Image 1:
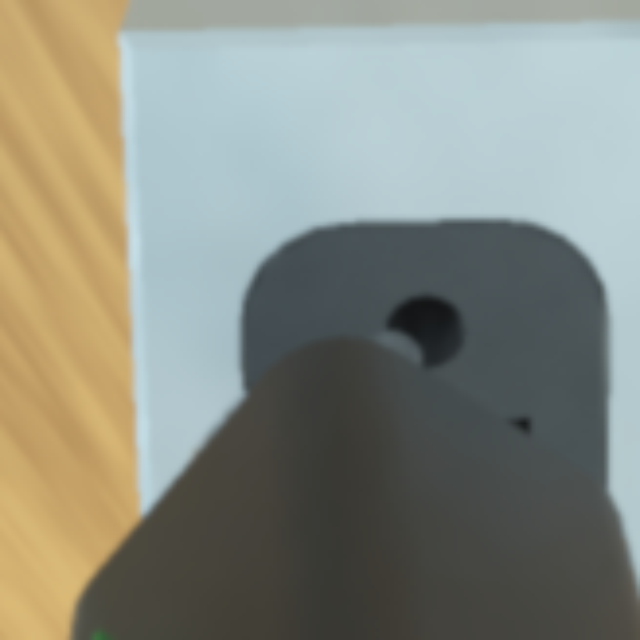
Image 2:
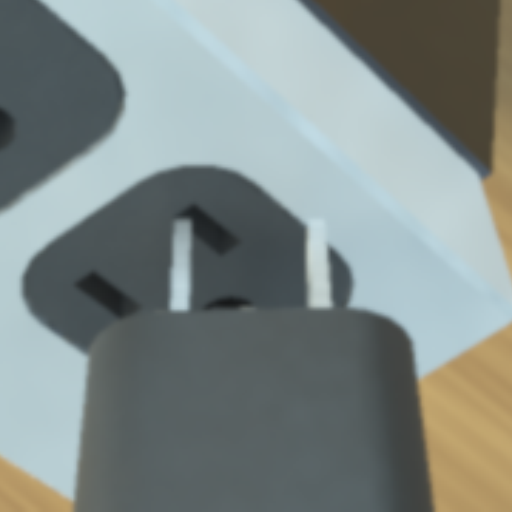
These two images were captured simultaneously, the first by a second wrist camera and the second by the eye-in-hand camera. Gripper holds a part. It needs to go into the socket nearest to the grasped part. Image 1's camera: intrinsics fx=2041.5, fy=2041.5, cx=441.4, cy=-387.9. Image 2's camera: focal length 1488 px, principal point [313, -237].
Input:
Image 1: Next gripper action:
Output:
Swing the part's back end 3.8° left and 3.5° closer to the camera, pivoting on its tip. Twist it 39.0° counterclockwise, as seen from its back end. Move the part 6.5 mm right and 0.7 mm farther from the camera. Then guide it straight in.
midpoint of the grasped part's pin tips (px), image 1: [337, 415]
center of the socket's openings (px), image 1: [426, 404]
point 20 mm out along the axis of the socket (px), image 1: [432, 582]
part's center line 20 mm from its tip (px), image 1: [351, 614]
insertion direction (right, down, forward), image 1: [-0.03, -0.19, 0.98]
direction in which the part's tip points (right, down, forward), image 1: [-0.09, -0.25, 0.96]
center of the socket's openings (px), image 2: [190, 288]
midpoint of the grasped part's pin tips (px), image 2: [248, 278]
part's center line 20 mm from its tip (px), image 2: [251, 460]
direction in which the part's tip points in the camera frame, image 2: [-0.05, -0.48, 0.87]
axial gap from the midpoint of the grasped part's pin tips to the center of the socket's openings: 2.3 mm
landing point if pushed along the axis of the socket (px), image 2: [246, 259]
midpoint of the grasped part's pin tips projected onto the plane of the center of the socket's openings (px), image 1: [338, 396]
